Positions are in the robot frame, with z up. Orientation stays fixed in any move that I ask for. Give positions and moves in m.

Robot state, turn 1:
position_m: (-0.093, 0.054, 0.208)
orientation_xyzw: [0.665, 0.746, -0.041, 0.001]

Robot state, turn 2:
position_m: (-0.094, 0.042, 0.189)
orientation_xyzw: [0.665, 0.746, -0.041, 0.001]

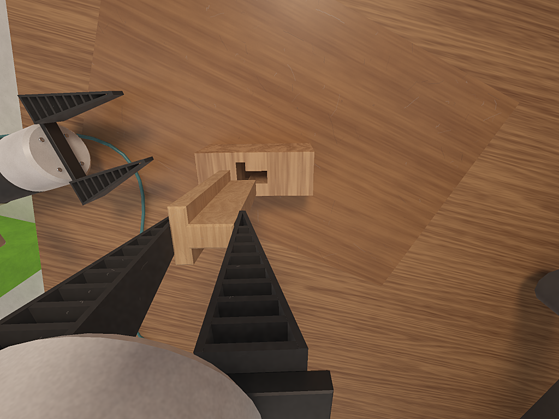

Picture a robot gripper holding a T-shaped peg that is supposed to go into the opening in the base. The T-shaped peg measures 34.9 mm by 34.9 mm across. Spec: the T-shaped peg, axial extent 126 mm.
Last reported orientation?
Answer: [0.665, 0.746, -0.041, 0.001]
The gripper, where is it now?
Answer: (-0.094, 0.042, 0.189)
